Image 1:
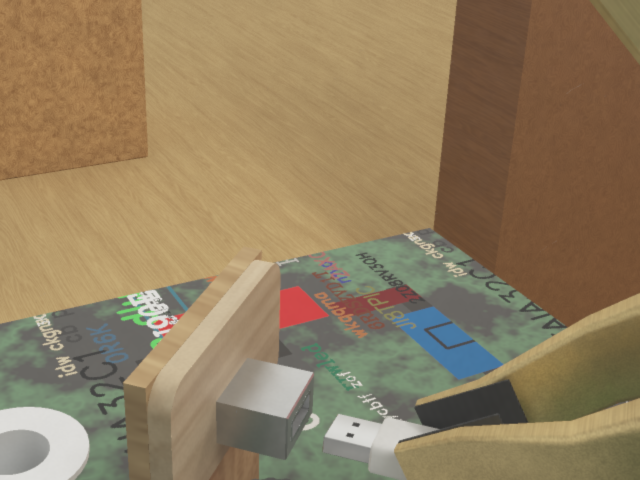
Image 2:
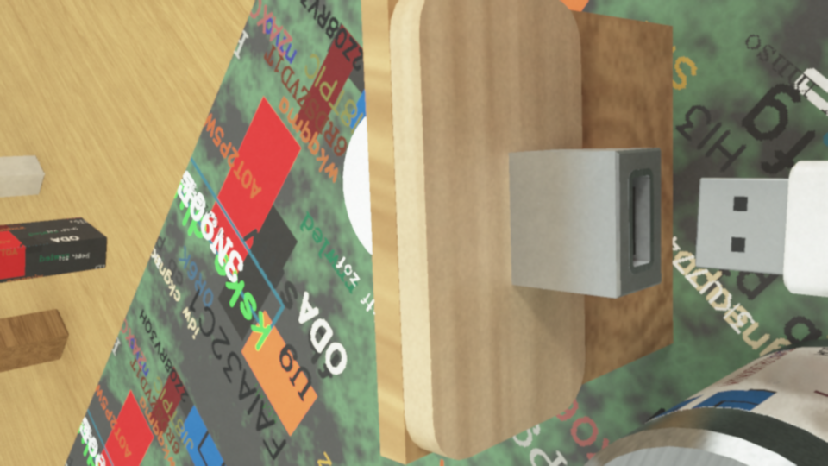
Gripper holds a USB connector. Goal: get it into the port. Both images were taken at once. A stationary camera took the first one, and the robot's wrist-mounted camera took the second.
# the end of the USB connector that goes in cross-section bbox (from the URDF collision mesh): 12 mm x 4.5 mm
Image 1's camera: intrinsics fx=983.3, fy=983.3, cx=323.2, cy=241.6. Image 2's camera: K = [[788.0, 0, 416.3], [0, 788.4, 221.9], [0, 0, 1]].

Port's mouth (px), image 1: (300, 415)
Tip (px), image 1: (330, 432)
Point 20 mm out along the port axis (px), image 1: (379, 434)
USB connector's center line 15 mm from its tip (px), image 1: (389, 446)
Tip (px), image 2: (704, 222)
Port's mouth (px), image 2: (641, 220)
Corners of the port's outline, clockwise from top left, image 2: (632, 177), (649, 175), (650, 262), (632, 267)
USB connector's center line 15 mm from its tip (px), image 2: (822, 228)
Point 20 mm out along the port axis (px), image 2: (790, 228)
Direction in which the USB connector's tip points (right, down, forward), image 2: [-0.72, -0.05, 0.70]
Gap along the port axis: 7.7 mm
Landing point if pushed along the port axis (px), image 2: (651, 219)
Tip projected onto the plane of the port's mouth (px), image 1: (300, 425)
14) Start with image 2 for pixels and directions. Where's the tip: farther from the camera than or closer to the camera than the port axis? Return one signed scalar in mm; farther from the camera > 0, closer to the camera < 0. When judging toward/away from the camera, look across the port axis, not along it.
2.9
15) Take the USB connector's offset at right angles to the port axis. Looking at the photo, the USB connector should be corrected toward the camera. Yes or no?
Yes
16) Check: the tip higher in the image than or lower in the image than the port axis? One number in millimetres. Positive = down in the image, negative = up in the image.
-0.2
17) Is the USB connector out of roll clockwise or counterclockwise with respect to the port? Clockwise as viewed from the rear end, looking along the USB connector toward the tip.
Clockwise
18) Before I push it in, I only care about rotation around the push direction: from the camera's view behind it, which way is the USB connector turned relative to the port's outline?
Clockwise
